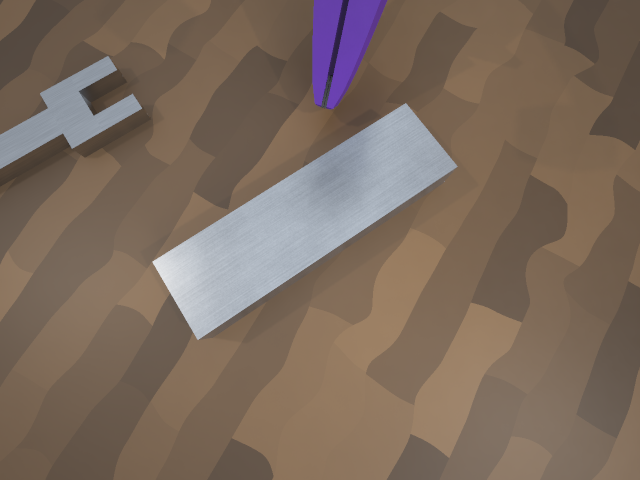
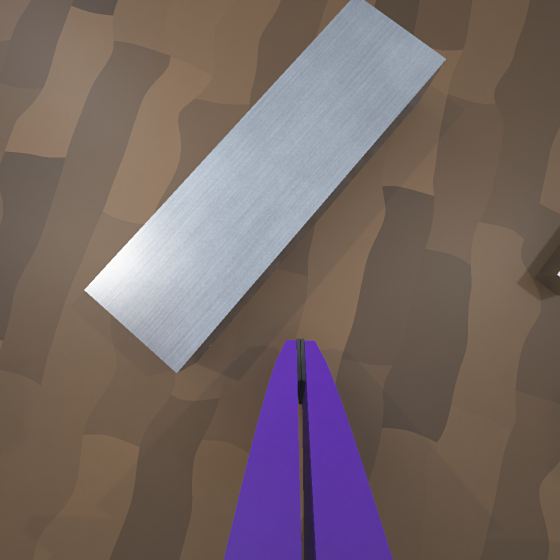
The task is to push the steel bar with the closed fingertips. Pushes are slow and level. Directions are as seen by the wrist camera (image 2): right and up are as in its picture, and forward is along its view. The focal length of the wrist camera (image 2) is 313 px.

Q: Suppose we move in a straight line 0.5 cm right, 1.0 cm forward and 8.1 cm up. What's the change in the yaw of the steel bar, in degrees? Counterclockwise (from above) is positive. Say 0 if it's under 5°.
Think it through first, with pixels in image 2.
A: The push goes from (299, 351) to (310, 149).
In image 2, it goes mostly up.
The center of mass is at (273, 183).
The push's line passes right of the center of mass.
Pushing up, right of the center of mass, turns it counterclockwise.
Answer: 12

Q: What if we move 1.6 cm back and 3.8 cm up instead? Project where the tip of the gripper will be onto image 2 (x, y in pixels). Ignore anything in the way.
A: (302, 247)
